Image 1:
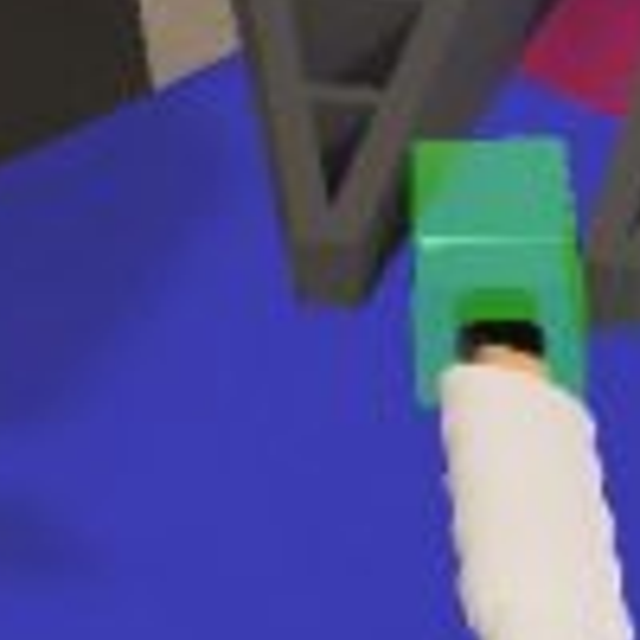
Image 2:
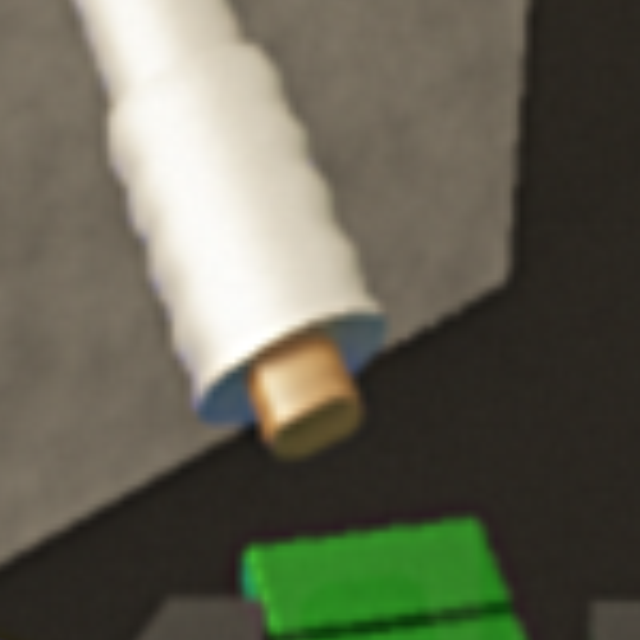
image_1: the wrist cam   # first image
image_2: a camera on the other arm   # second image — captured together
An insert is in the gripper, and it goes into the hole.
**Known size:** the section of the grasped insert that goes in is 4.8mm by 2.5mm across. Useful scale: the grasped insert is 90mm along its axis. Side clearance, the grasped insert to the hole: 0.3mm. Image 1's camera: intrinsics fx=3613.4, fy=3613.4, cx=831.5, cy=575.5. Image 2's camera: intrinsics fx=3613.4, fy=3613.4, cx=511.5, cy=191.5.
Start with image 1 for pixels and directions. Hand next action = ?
Twist the insert 24° anticlockwise, as seen from its tail end. Move the insert 3.3 mm further from the camera. Then slide it straight in.
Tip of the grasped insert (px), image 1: [509, 368]
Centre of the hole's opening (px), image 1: [500, 344]
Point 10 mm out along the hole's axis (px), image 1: [506, 417]
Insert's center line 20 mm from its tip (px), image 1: [533, 526]
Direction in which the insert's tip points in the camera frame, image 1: [-0.14, -0.50, 0.85]
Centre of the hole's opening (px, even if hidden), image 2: [363, 609]
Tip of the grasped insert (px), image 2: [315, 427]
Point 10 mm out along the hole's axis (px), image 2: [320, 482]
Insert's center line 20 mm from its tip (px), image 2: [231, 208]
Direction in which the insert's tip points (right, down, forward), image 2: [0.26, 0.51, -0.82]
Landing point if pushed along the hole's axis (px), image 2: [358, 551]
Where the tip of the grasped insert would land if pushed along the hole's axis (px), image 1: [503, 297]
